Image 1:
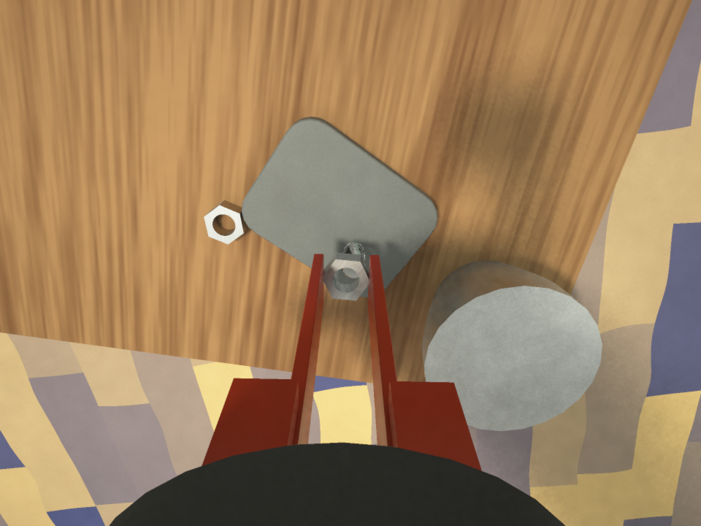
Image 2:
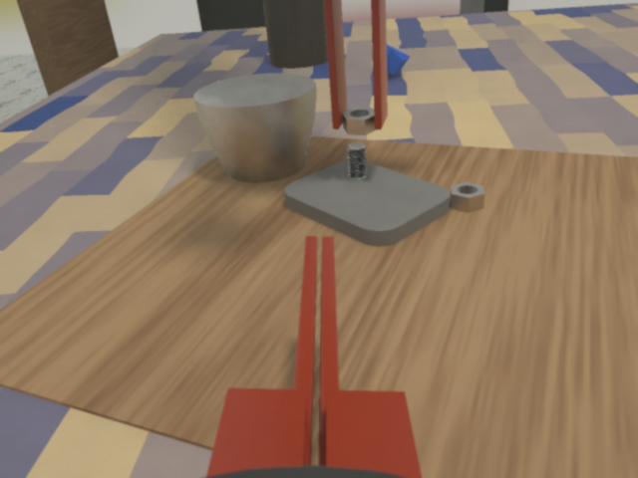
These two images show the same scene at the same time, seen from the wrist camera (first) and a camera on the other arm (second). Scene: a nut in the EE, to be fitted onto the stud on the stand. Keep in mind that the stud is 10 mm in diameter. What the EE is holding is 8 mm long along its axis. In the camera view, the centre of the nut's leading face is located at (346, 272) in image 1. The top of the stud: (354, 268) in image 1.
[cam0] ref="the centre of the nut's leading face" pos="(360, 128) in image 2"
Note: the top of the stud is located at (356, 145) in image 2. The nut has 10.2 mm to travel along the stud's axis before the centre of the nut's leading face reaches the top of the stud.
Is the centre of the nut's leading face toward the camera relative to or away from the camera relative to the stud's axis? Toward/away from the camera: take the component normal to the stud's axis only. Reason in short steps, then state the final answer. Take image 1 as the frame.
Image 1: leading end at (346, 272), stud at (354, 268)
Image 2: leading end at (360, 128), stud at (356, 145)
Let g be the gap along the axis, d the offset away from image 1's camera, and s the offset to the right in image 1
s ≈ -3.2 mm
In image 1 it looks 1.6 mm out along the axis: 0.42 g + 0.91 d + 0.02 s = 1.6
In image 2 it looks 8.3 mm out along the axis: 0.94 g + 0.35 d + 0.06 s = 8.3
Solving: g = 10.1 mm, d = -2.8 mm
So: toward

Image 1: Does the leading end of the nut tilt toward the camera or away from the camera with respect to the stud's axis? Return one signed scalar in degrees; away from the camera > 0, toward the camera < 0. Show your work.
Leading end at (346, 272)
10 mm back along its center line: (346, 281)
If it were straight, that would be at (346, 283)
The difference has a component of 1.9 px toward the camera
At about 2.37 px/mm, that's 1.9 / 2.37 = 0.8 mm
Its back end leans asin(0.8 / 10) = 5° that way, so its leading end points away from the camera
So: 5
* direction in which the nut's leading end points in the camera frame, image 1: [0.01, -0.33, 0.94]
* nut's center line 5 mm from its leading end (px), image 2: (359, 119)
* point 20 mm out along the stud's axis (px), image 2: (354, 108)
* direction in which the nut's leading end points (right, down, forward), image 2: [0.09, 0.81, 0.58]
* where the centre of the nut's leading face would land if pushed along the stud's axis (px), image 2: (361, 147)
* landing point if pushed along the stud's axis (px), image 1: (346, 262)
